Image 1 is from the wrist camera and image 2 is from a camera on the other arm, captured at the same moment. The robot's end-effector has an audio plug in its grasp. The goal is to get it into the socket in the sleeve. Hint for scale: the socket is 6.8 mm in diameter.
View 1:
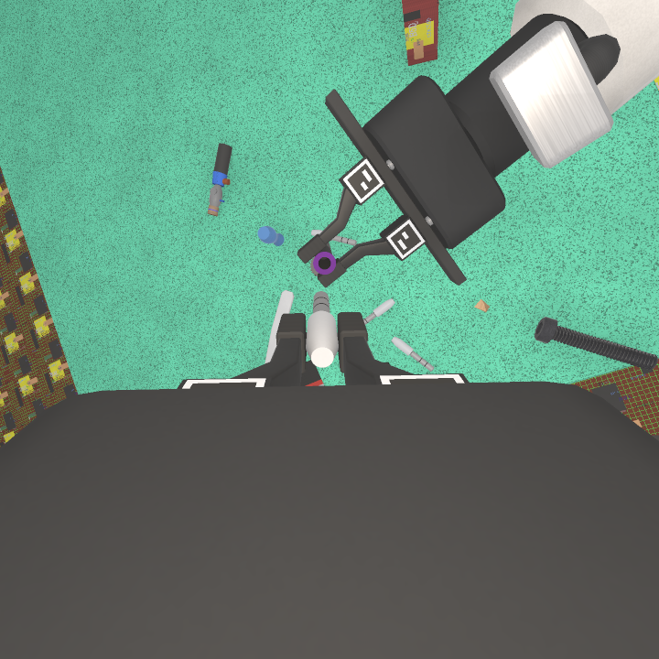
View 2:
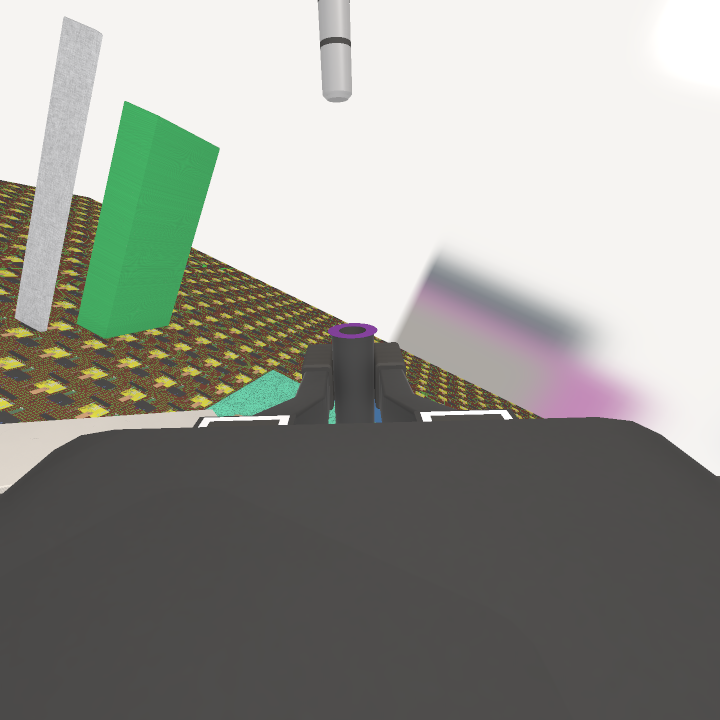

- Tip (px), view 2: (337, 99)
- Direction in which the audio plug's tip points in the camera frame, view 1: [-0.01, -0.38, 0.93]

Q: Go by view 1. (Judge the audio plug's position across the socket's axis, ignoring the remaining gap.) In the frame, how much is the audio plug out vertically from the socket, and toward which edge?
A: 4.7 mm, toward the bottom edge

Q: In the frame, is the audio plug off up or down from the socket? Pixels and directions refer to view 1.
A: down
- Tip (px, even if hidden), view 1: (321, 297)
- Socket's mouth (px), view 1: (324, 263)
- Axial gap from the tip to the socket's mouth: 50.1 mm
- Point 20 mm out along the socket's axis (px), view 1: (325, 271)
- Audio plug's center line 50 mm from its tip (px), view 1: (322, 349)

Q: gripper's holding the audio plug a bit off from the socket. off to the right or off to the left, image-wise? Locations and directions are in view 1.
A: to the left

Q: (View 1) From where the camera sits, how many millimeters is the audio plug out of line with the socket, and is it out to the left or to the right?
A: 2.8 mm, to the left
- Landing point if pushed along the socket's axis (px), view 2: (345, 324)

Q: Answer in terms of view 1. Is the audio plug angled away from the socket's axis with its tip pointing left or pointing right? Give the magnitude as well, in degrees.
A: Right, 1 degree
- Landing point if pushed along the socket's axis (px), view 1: (319, 272)
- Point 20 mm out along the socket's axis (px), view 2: (350, 247)
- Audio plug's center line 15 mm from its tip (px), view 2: (334, 12)

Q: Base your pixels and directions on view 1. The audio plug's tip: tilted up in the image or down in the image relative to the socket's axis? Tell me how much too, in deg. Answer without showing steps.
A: Up, 1 degree
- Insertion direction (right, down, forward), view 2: [0.03, 0.93, 0.37]
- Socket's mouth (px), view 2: (352, 330)

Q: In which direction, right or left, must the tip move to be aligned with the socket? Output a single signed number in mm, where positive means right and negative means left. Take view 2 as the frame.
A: 1.8
